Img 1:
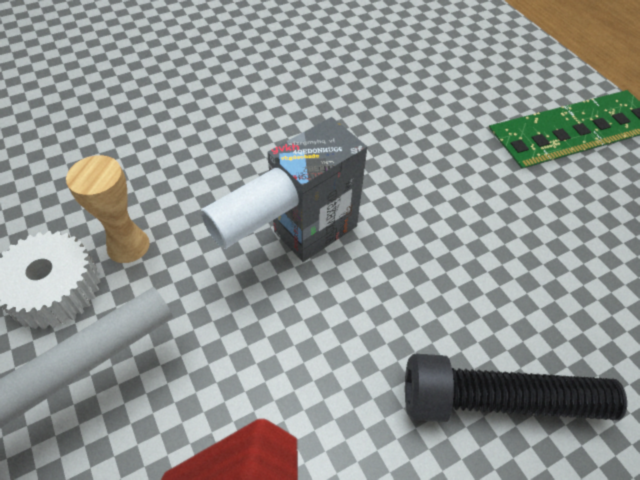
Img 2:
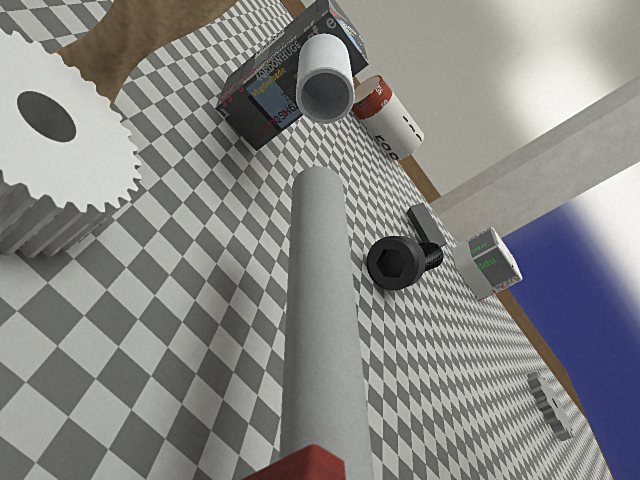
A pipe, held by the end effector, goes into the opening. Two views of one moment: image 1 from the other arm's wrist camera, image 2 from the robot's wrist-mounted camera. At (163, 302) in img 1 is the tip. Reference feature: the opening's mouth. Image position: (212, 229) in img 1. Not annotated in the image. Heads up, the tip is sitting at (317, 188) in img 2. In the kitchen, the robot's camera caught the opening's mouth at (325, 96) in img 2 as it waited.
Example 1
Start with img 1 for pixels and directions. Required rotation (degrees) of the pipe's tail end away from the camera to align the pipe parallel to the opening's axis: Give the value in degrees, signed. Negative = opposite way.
1
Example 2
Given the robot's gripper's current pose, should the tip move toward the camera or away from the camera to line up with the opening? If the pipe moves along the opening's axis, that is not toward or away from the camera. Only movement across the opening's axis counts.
toward
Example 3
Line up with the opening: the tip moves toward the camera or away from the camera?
toward
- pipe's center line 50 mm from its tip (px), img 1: (32, 383)
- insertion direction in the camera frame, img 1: [0.77, -0.51, 0.38]
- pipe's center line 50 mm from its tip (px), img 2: (321, 322)
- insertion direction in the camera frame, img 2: [-0.01, -0.60, 0.80]
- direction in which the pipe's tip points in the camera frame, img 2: [-0.02, -0.60, 0.80]
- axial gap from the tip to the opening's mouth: 30 mm
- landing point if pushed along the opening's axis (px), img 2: (317, 140)
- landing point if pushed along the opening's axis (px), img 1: (229, 261)
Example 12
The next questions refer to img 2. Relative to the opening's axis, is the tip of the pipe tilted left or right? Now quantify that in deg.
left, 1°
